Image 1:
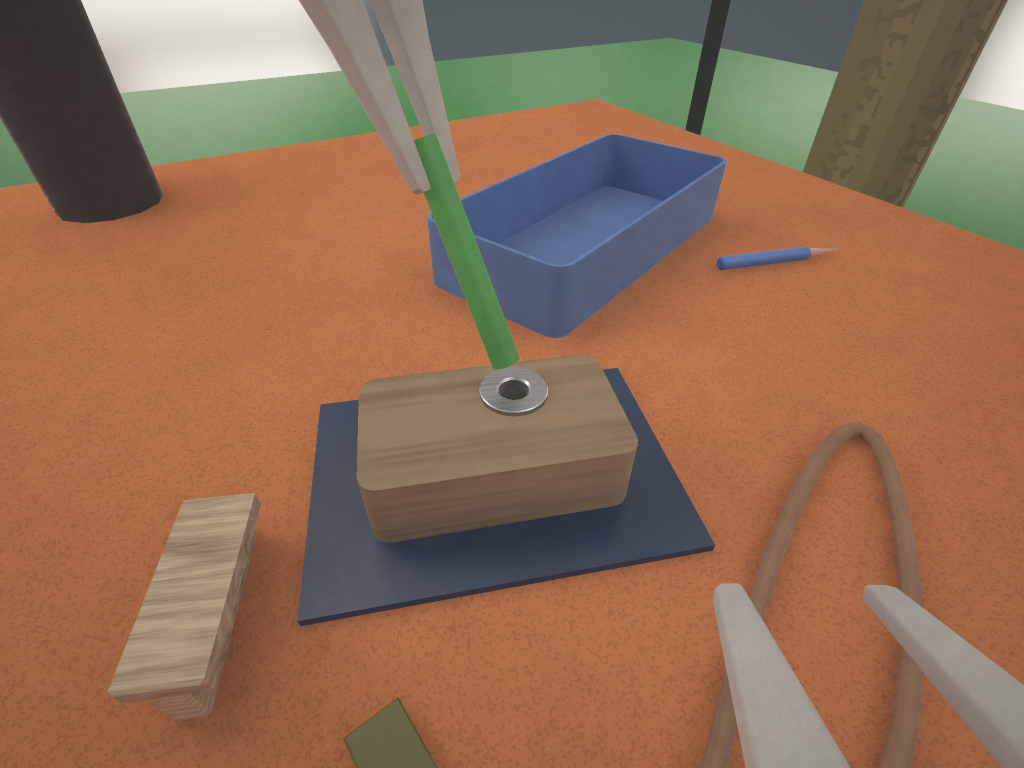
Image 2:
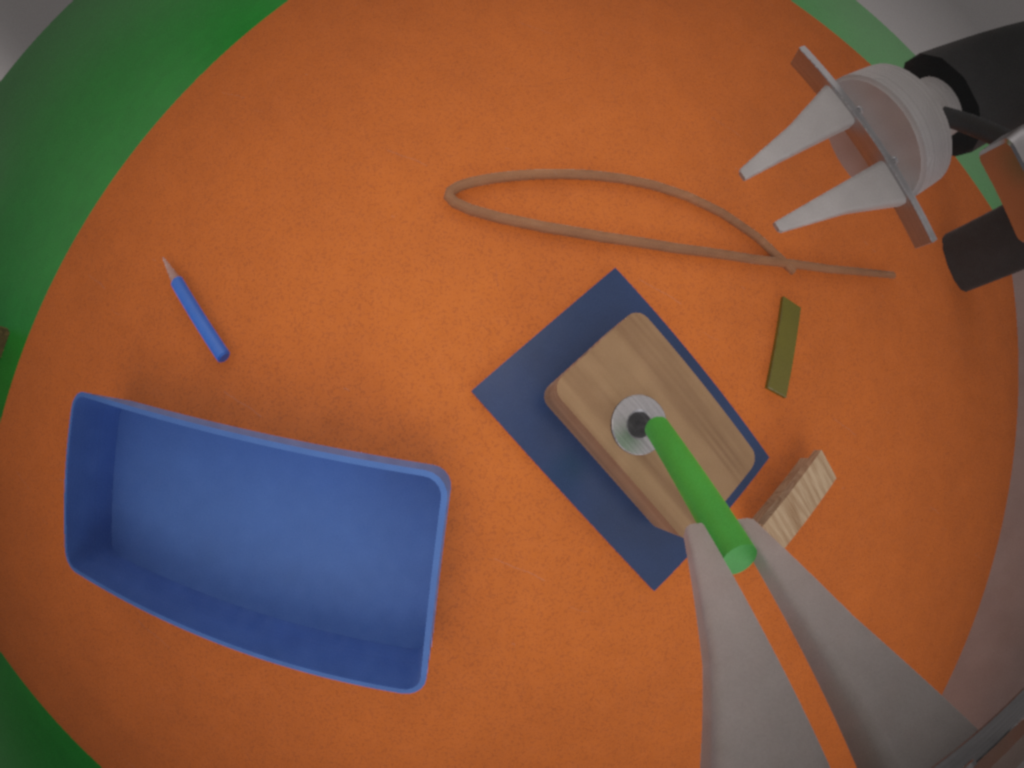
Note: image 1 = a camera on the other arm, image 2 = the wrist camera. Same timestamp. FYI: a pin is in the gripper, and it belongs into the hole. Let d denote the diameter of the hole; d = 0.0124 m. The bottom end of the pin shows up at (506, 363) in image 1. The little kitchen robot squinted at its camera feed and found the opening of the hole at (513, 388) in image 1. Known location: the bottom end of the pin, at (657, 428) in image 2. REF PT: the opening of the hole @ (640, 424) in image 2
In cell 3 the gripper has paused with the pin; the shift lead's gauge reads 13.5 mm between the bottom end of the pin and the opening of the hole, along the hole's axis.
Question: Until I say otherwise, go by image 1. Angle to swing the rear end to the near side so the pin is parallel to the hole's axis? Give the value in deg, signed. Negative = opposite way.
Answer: 21

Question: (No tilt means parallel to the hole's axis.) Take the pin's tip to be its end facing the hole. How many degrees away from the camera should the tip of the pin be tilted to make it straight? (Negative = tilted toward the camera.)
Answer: 21°

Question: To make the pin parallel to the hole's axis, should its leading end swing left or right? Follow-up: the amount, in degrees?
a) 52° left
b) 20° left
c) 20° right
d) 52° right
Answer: b

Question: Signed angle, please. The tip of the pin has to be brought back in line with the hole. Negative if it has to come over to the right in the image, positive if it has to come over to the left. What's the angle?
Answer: 20°

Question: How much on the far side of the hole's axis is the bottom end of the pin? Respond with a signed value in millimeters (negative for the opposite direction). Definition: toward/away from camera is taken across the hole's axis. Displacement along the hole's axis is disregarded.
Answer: -0.8

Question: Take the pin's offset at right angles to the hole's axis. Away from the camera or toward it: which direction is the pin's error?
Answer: Toward the camera.

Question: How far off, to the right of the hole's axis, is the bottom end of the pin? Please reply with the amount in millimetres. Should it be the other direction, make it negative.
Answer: -3.1

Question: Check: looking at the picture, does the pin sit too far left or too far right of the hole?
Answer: Too far left
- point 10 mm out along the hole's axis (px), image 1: (514, 368)
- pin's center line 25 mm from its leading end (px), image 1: (482, 302)
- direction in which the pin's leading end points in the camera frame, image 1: [0.34, 0.88, 0.33]
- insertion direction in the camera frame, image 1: [-0.01, 0.75, 0.66]
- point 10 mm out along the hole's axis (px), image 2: (649, 423)
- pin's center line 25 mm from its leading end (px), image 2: (676, 456)
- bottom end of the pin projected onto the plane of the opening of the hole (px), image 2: (644, 429)
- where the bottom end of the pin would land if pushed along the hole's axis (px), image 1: (506, 389)

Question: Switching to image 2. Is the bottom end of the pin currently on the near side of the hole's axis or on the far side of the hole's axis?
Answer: far side

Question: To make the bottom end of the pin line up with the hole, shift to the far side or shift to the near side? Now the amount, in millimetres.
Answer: 2.0 mm to the near side
